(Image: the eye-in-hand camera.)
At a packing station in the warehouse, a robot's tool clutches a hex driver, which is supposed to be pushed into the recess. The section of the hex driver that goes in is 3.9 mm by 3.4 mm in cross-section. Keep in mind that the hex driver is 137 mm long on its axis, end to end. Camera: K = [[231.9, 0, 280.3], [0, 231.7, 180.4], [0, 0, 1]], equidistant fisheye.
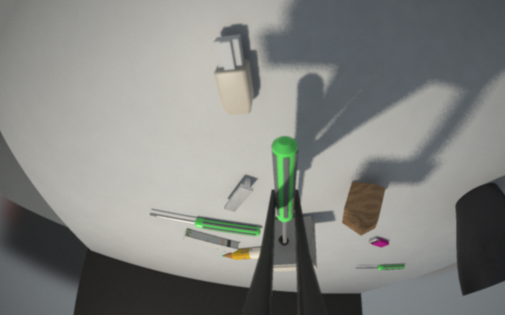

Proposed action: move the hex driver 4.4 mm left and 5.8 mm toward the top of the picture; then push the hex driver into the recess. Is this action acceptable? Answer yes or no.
No. Tilt the hex driver's rear end 15° left, pivoting on its tip. Then make that move, and guide it straight in.
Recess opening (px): (282, 239)
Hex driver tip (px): (284, 241)
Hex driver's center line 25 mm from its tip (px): (284, 232)
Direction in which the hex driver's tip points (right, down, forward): [0.02, 0.55, 0.83]
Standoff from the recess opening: 9.3 mm
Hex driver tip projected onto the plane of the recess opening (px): (287, 244)
